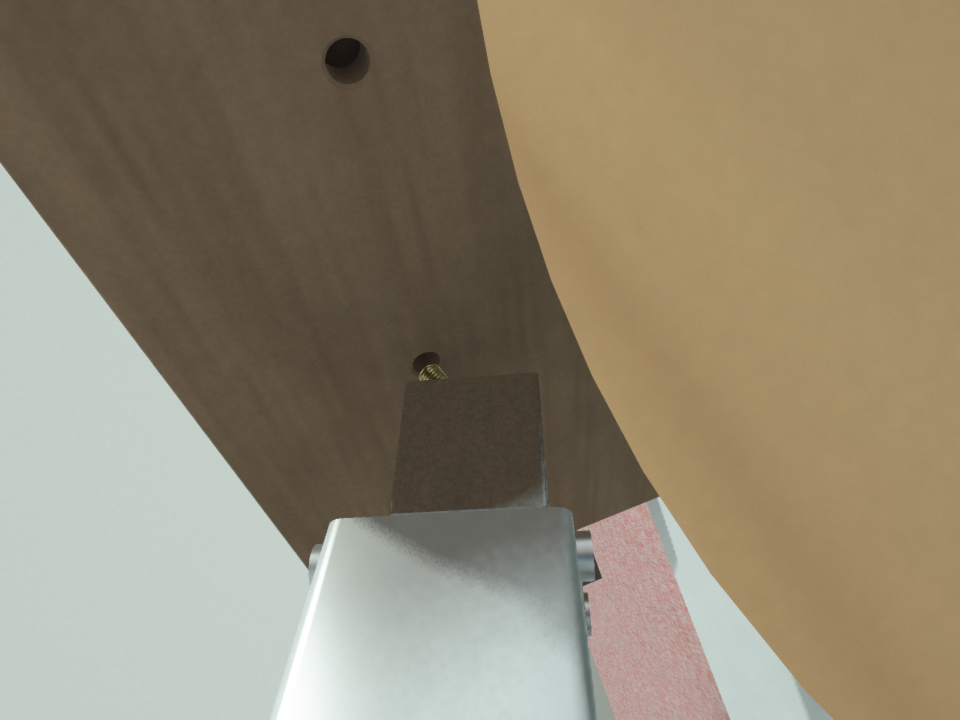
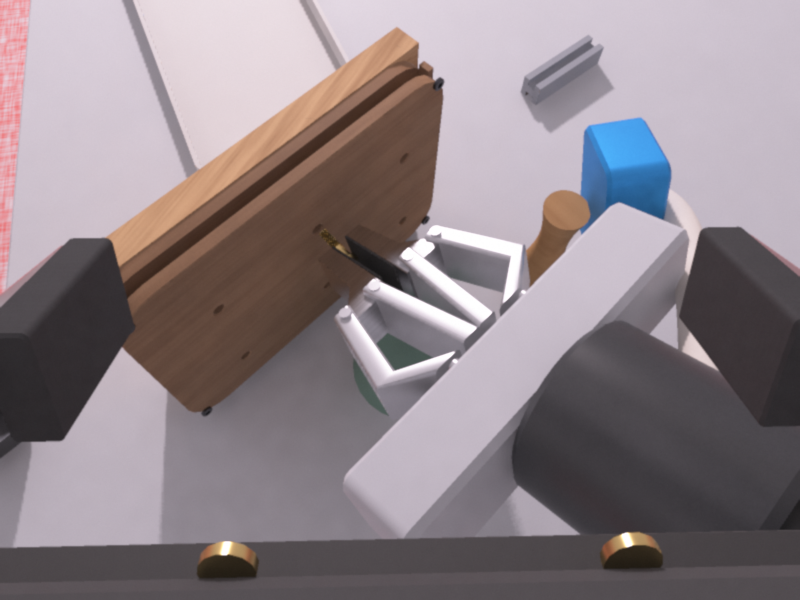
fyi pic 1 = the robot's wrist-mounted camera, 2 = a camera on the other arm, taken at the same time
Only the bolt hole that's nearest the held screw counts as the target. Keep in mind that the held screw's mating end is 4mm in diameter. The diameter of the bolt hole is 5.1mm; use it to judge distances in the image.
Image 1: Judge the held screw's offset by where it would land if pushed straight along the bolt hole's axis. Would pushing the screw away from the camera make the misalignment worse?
No
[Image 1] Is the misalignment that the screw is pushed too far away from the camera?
No
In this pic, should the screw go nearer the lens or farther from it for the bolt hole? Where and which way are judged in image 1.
Farther
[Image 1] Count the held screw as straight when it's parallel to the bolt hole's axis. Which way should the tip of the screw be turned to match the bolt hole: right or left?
Right
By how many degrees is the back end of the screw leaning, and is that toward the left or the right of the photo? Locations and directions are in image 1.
11°, toward the right.
